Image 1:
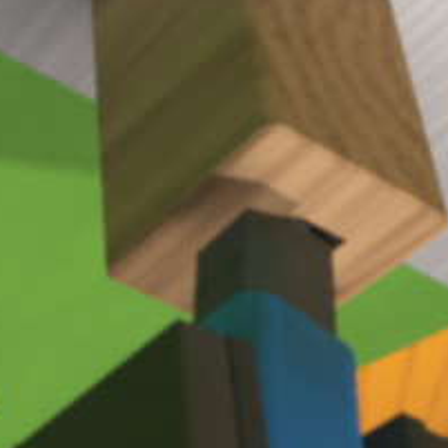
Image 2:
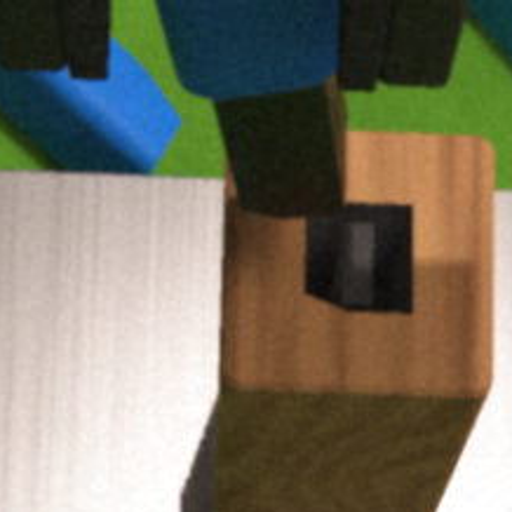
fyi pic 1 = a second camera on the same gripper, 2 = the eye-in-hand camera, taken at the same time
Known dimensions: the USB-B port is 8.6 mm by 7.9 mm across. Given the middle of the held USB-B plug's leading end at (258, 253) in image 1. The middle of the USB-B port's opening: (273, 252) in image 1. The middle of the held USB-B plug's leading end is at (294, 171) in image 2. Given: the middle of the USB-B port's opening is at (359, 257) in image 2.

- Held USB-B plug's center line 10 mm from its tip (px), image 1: (257, 340)
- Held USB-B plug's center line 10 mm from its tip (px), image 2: (270, 51)
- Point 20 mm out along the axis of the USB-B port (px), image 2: (402, 42)
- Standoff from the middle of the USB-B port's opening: 5 mm
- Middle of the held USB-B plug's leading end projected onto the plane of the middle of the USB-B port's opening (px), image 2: (289, 216)
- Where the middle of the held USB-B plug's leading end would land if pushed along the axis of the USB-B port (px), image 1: (251, 207)
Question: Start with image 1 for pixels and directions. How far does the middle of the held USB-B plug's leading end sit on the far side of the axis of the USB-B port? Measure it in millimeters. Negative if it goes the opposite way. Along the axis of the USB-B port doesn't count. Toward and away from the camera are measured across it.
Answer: -6
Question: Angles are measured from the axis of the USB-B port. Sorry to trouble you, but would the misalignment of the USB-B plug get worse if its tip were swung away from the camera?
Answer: Yes
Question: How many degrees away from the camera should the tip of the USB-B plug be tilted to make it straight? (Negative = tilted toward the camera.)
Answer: -13°
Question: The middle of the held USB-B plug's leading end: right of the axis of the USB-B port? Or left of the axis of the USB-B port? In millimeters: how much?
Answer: Left, 1 mm
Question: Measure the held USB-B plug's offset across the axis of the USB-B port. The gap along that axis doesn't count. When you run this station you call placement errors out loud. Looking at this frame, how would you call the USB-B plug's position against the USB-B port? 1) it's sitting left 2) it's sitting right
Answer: 1
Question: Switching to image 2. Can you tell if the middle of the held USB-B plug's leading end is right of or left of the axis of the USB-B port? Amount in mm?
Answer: Left, 5 mm
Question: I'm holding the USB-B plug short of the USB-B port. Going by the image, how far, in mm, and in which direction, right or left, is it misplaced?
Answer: 5 mm, left
